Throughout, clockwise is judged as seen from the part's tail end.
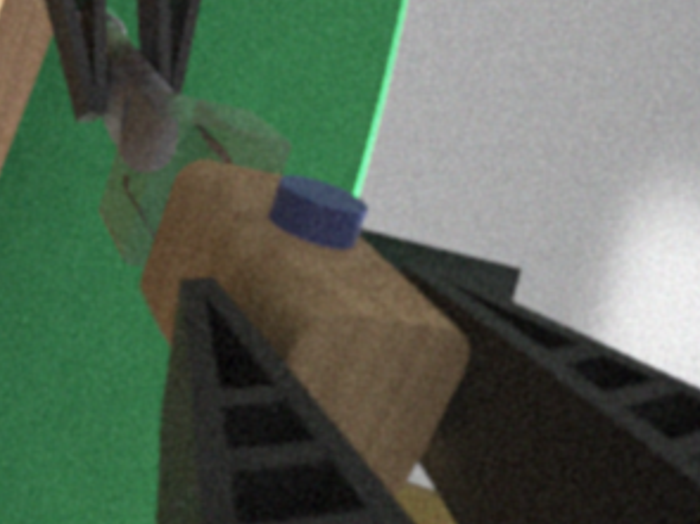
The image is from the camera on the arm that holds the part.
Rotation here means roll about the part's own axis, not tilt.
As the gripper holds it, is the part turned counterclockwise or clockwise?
clockwise

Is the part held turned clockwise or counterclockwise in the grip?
clockwise

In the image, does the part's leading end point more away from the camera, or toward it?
away
